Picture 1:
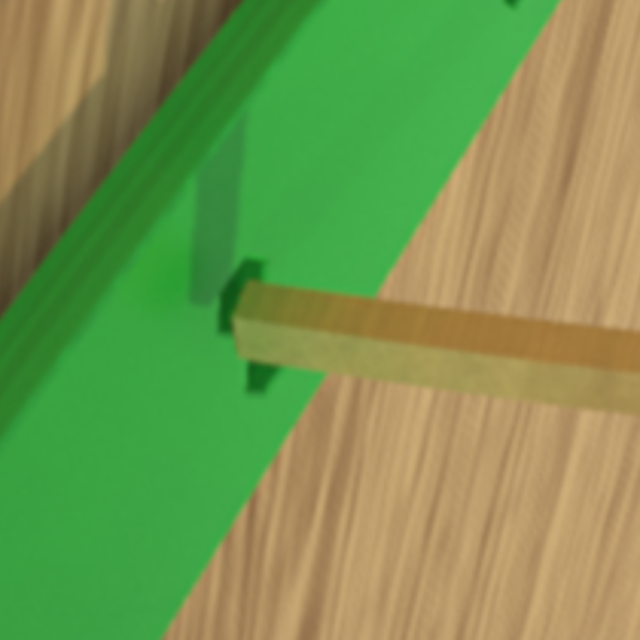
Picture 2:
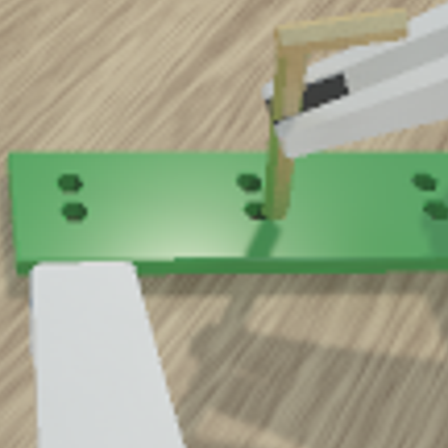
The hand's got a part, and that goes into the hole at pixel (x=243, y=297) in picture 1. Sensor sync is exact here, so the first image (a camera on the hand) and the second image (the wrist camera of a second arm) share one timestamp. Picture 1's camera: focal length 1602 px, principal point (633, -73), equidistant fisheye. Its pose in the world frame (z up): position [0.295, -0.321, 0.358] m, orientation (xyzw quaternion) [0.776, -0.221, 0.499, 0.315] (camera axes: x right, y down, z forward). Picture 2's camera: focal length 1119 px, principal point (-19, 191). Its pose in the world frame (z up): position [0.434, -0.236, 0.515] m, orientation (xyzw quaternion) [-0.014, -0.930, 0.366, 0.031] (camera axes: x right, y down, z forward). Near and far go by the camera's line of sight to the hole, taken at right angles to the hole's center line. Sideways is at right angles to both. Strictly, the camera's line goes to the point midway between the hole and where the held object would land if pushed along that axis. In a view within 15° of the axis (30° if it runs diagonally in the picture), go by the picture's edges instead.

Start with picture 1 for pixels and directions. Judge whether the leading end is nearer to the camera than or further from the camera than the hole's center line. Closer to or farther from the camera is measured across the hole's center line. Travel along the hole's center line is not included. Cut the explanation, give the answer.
Nearer
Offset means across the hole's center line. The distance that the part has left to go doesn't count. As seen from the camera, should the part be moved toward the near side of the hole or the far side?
far
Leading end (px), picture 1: (248, 319)
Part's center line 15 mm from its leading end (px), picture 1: (429, 346)
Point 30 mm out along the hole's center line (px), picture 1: (581, 436)
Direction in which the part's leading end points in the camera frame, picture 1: [-0.97, -0.05, 0.25]
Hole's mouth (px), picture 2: (257, 210)
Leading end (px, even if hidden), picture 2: (275, 211)
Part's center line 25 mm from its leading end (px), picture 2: (281, 153)
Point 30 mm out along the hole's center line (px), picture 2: (285, 127)
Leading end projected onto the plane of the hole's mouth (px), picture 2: (272, 220)
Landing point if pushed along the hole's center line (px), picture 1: (212, 303)
